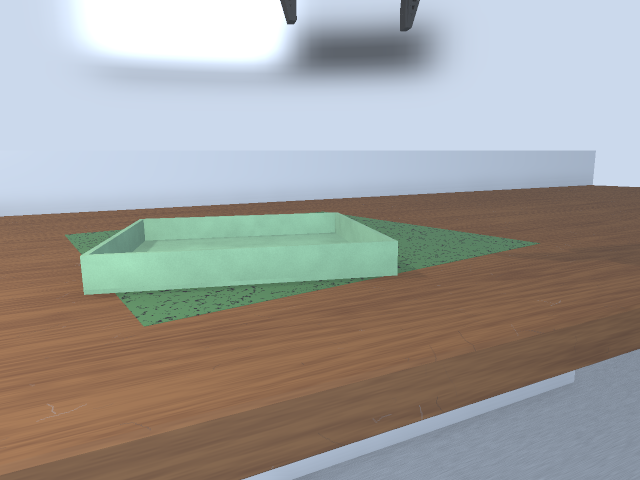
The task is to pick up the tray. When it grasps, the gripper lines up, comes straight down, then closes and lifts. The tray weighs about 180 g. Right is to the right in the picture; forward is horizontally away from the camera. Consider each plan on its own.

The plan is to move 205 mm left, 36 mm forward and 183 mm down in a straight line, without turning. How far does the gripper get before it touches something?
About 270 mm

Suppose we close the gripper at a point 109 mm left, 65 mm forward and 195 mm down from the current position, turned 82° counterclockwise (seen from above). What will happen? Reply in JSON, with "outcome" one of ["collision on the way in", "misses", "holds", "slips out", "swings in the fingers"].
{"outcome": "holds"}

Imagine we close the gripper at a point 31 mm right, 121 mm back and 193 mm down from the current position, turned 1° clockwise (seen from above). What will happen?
The fingers miss it, and close on air.

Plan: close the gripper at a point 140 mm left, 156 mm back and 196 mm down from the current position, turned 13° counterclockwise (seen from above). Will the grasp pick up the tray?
No.

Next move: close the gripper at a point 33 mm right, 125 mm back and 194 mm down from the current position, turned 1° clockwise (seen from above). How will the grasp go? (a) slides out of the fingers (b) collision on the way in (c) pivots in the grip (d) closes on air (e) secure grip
d

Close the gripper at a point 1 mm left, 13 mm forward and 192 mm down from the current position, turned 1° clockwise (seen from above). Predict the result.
It's held firmly, and lifts cleanly.

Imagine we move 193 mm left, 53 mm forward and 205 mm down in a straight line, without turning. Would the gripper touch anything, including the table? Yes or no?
Yes

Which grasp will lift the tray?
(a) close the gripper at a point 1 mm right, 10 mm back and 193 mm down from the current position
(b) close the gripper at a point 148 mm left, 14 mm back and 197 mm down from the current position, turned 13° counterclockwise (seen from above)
(a)

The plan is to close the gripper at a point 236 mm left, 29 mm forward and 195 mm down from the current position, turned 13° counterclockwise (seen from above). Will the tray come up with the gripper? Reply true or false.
false
